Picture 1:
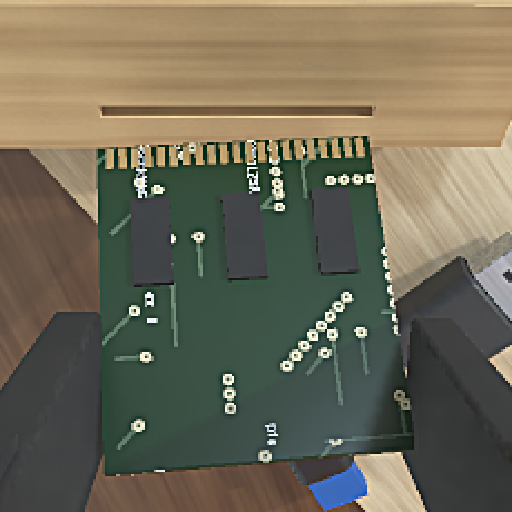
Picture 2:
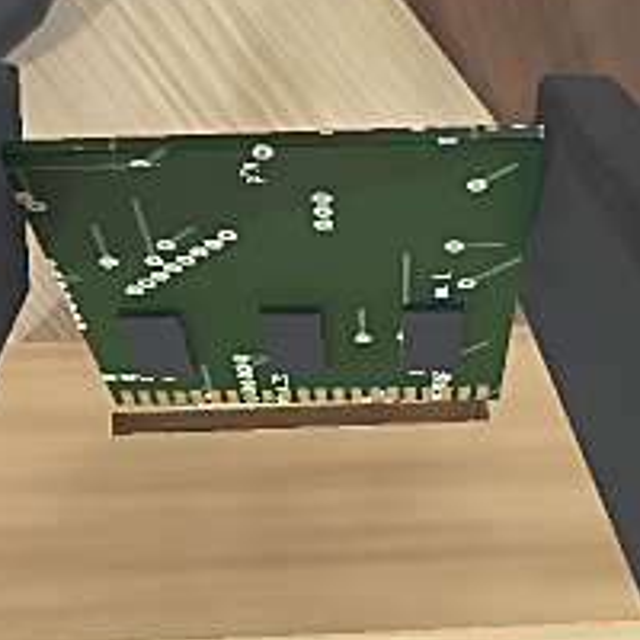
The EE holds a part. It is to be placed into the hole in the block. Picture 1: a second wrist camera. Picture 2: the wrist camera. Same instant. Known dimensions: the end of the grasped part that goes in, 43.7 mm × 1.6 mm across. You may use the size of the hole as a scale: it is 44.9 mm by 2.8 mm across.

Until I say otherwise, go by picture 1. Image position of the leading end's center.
(234,143)
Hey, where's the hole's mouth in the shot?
(237,112)
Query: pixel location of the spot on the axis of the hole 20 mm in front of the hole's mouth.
(235,220)
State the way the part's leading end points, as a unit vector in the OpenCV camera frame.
[-0.10, -0.93, 0.36]
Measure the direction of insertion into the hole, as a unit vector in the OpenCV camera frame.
[-0.01, -0.93, 0.37]
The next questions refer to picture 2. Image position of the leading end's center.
(306,396)
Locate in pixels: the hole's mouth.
(301,415)
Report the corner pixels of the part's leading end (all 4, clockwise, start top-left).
(120,392), (495,386), (496,399), (119,405)
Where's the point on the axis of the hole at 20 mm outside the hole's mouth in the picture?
(306,344)
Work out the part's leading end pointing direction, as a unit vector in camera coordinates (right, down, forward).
[0.07, 0.55, 0.83]
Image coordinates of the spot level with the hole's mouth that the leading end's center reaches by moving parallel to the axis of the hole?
(304,416)
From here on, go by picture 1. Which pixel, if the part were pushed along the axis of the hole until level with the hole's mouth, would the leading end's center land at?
(234,111)
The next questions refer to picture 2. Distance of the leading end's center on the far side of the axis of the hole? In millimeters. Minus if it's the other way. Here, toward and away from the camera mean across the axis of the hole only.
-0.1
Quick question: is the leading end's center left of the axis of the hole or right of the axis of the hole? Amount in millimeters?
0.4 mm right
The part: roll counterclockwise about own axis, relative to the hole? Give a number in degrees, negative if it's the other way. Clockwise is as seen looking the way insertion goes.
-3
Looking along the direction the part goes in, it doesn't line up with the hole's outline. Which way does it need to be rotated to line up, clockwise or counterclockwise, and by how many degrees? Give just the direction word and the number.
counterclockwise 3
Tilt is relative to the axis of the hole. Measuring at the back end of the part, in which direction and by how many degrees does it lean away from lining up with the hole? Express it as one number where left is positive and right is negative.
+5°
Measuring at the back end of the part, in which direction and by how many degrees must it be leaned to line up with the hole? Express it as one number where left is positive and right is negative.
-5°
